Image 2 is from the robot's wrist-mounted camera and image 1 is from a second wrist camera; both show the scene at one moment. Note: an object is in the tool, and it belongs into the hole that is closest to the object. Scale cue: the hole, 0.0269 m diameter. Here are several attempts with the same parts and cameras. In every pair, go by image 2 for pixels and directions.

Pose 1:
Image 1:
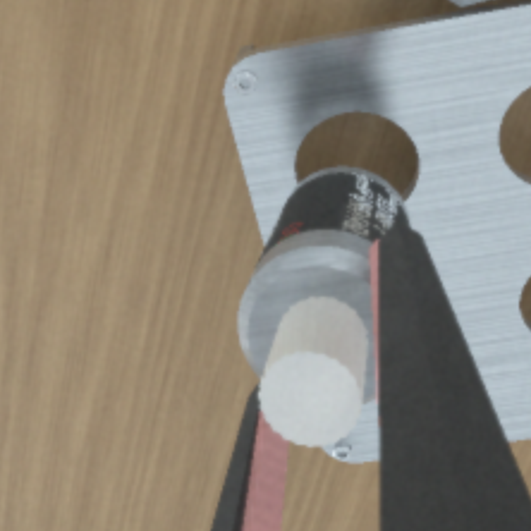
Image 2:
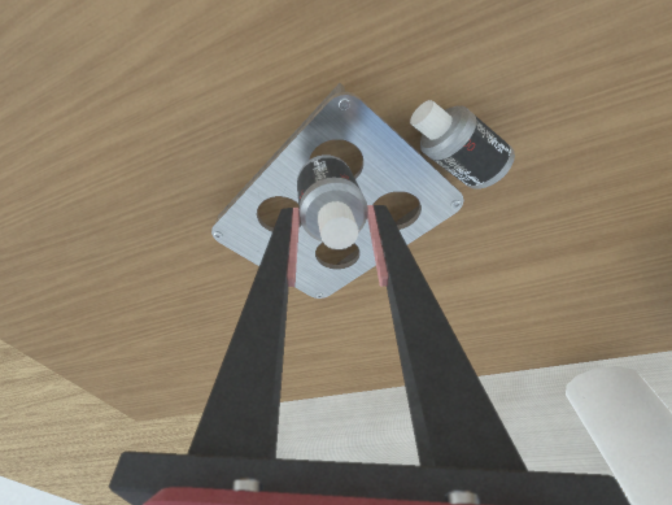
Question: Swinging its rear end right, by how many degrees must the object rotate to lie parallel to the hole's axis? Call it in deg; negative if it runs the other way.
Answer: -6
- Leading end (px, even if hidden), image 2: (324, 180)
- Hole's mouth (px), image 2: (336, 164)
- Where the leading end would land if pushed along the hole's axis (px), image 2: (323, 167)

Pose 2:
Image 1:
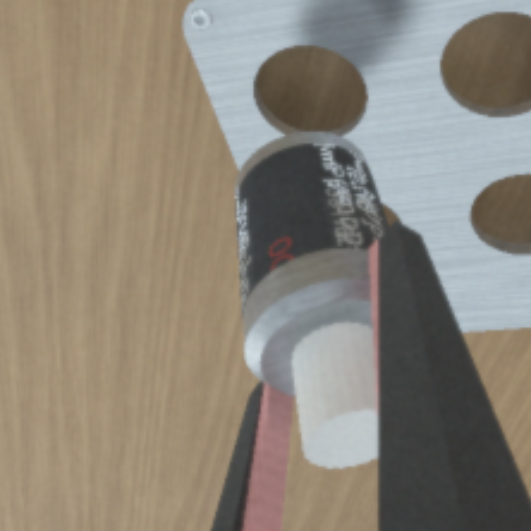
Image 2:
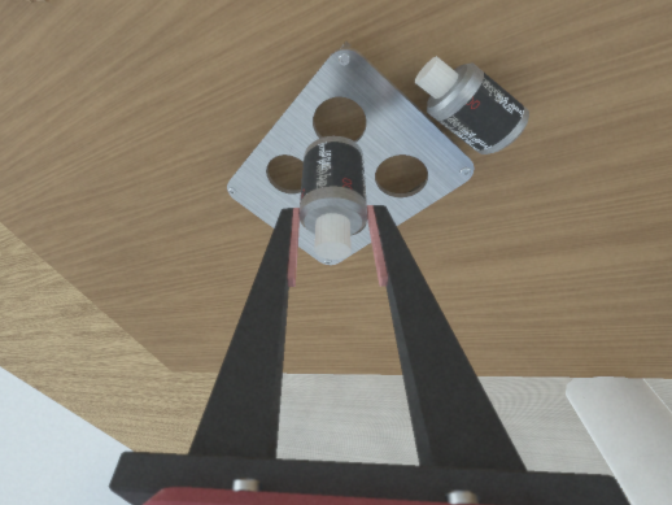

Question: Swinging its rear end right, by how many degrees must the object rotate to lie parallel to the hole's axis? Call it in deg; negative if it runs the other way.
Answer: -12
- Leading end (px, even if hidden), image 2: (333, 155)
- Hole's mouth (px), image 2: (339, 123)
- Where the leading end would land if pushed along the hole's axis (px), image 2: (341, 127)
